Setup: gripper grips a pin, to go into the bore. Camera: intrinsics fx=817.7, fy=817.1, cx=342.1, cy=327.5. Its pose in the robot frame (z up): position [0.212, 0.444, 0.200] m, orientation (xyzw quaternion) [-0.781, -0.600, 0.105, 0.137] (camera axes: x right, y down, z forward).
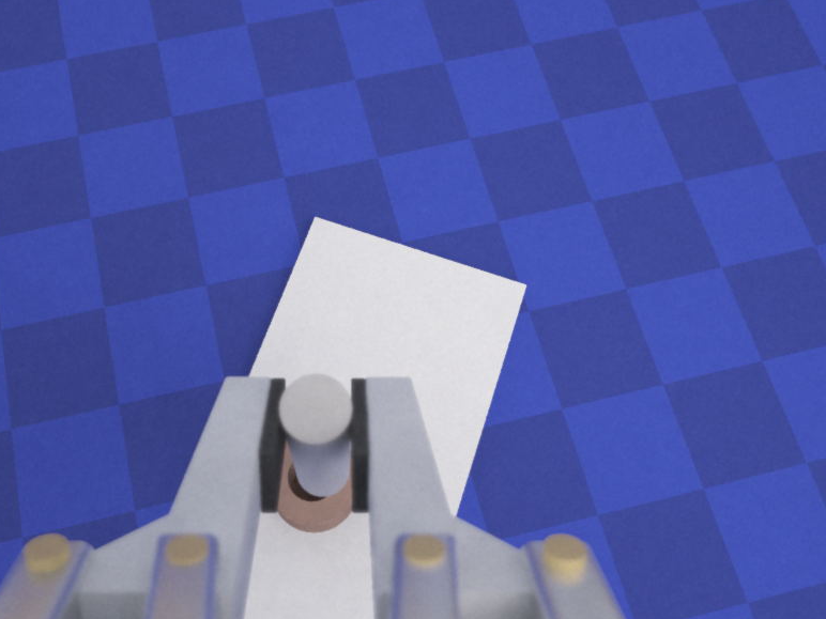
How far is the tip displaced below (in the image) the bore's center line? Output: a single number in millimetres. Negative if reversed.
1.5
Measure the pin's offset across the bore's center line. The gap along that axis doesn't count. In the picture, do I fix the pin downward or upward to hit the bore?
Fix it upward in the picture.
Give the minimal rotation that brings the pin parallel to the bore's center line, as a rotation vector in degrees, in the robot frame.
[0, 1, 0]
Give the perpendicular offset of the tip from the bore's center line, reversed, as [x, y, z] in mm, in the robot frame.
[-2.2, -2.3, 0.0]
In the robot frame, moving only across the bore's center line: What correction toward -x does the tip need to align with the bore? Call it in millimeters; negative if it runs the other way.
2.2
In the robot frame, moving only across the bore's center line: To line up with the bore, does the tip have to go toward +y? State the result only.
No
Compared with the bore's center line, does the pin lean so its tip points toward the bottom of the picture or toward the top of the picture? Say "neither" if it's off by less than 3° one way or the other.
neither
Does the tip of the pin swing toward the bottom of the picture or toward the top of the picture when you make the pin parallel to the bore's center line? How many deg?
Up, 1°
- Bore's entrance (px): [312, 476]
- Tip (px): [322, 469]
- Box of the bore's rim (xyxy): [287, 452, 336, 501]
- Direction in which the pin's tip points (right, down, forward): [0.00, 0.36, 0.93]
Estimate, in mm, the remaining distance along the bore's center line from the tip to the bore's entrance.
Can't tell exactly when looking along the axis: roughly 7 to 26 mm. A side view would settle it.
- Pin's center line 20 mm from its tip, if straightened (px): [320, 449]
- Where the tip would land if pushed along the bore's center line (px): [324, 483]
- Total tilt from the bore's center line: 1°
